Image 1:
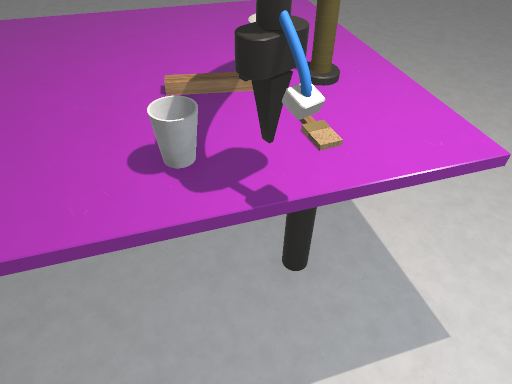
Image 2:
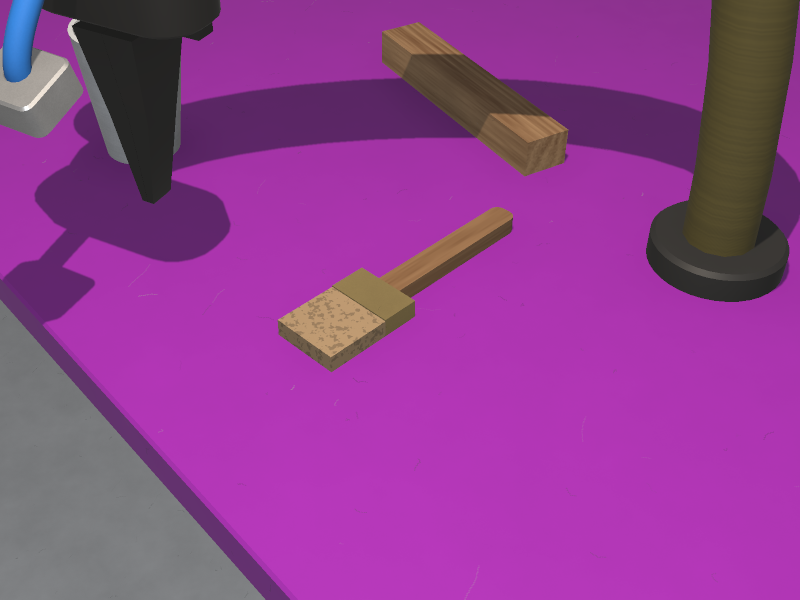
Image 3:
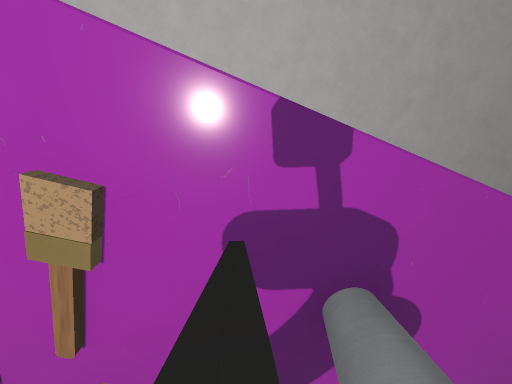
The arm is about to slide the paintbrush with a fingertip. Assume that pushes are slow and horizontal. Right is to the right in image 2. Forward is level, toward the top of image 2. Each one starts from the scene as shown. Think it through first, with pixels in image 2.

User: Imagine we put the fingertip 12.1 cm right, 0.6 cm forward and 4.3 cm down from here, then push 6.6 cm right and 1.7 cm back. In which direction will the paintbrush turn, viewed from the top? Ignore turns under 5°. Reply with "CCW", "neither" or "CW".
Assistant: Center of mass: (391, 290)
Path: (351, 248) to (452, 265)
Looking along the push, its line passes 3.3 cm left of the center of mass.
Pushing on the left turns it clockwise.
Answer: CW

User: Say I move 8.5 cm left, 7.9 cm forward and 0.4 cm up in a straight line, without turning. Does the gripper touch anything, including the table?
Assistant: Path of the gripper's tip: (157, 197) to (51, 125)
Height above the table: 5.1 cm to 5.6 cm
Nothing is in the way.
Answer: No.
